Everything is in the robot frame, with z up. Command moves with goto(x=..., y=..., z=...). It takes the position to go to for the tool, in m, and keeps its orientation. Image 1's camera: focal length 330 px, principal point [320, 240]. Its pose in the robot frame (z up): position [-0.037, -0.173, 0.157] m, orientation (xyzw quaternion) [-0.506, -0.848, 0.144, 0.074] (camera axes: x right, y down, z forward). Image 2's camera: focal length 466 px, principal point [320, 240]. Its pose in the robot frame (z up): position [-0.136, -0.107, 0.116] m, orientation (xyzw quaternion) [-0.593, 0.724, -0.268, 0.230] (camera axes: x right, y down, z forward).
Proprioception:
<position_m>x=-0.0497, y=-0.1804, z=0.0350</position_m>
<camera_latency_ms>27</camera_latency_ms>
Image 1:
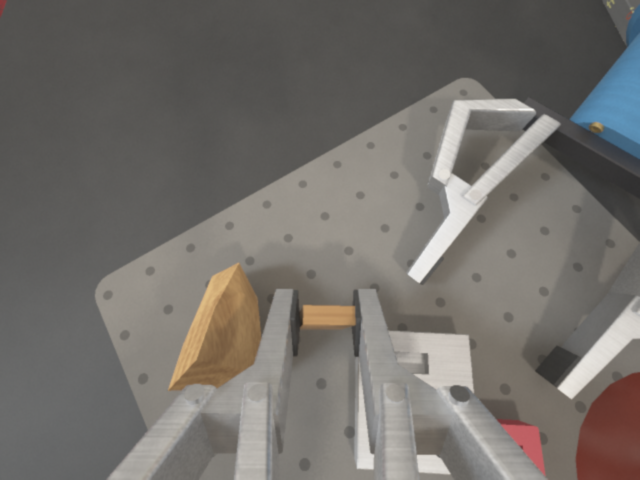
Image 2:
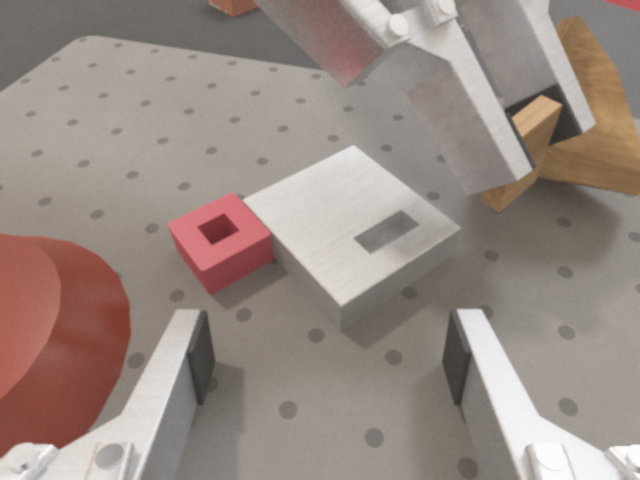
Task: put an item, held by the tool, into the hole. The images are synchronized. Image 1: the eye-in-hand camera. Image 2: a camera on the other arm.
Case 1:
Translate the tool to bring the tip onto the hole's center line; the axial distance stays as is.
goto(x=-0.0524, y=-0.1425, z=0.0350)
